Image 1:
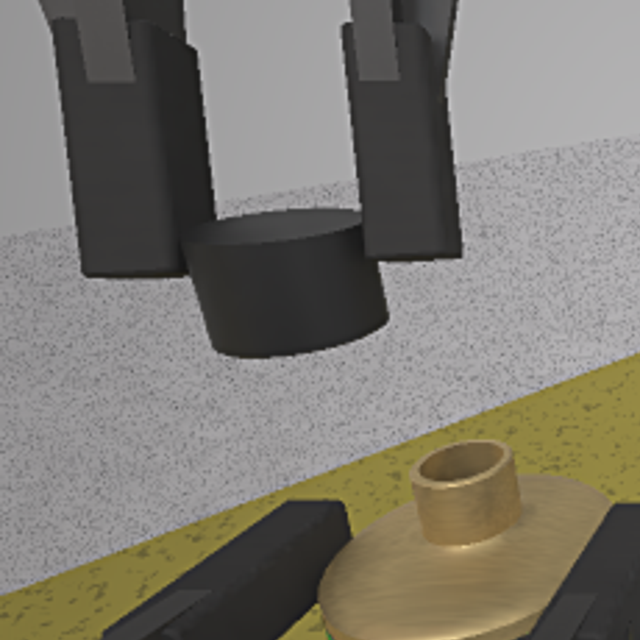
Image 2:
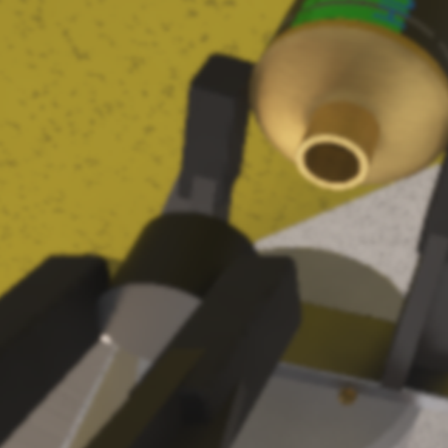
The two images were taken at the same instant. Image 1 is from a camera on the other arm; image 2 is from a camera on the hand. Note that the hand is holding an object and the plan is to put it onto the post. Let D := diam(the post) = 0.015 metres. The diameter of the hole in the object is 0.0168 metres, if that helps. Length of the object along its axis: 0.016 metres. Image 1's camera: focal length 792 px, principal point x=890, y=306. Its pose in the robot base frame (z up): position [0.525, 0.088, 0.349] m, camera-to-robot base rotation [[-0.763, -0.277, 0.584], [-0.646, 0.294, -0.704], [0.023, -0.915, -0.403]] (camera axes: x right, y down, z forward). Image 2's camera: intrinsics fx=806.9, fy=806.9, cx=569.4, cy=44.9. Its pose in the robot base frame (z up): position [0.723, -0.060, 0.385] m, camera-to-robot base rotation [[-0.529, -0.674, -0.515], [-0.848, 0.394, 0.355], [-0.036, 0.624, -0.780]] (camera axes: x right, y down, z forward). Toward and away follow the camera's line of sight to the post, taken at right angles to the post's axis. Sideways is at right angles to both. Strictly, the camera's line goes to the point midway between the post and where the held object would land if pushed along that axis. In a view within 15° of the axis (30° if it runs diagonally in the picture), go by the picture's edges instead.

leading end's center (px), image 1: x=305, y=330
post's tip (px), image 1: x=462, y=460
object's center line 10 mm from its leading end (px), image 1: x=289, y=265
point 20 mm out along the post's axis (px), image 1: x=440, y=347
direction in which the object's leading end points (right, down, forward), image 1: [-0.01, 0.94, 0.34]
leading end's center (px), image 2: x=201, y=251
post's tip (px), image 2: x=331, y=163
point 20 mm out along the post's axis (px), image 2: x=303, y=237
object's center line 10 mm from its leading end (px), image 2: x=177, y=296
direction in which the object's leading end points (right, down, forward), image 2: [0.02, -0.57, 0.82]
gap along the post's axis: 2.4 cm
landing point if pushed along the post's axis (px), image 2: x=248, y=158
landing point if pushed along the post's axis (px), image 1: x=342, y=474
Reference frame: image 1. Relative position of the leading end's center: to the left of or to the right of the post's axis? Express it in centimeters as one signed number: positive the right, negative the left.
-1.6
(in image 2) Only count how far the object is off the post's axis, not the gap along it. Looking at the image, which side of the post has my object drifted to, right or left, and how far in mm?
Left, 15 mm
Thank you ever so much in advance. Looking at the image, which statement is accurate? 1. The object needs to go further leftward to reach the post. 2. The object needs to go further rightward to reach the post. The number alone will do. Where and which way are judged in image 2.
2
